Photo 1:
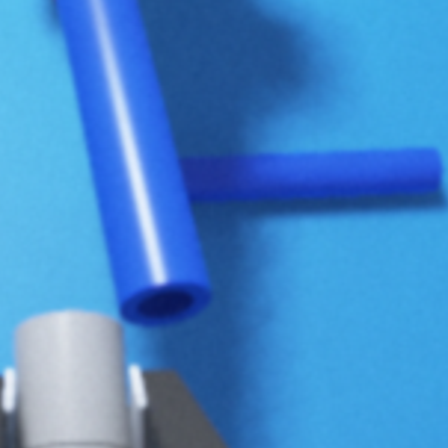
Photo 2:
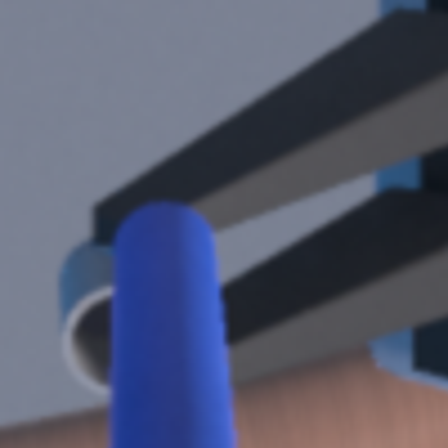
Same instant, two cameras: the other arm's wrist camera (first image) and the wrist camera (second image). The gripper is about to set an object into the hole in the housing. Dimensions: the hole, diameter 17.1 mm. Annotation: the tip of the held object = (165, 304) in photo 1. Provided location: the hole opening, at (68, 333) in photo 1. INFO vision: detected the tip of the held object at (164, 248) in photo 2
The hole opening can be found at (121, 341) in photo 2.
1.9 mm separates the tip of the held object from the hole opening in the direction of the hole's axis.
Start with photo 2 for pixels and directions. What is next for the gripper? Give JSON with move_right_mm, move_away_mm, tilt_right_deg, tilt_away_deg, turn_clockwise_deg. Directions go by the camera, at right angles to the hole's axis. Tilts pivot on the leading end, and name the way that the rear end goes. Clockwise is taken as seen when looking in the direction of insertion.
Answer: {"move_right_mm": -10.2, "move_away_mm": 15.3, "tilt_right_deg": 5, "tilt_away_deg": -5, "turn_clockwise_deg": 0}
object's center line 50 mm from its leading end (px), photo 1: (115, 87)
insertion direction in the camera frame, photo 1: [0.02, 0.88, -0.47]
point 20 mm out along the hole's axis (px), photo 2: (130, 390)
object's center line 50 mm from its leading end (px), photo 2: (170, 407)
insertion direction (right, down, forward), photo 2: [-0.07, -0.34, 0.94]
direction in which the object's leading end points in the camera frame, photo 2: [0.00, -0.44, 0.90]
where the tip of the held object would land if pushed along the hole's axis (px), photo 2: (163, 244)
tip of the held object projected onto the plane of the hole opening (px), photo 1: (166, 314)
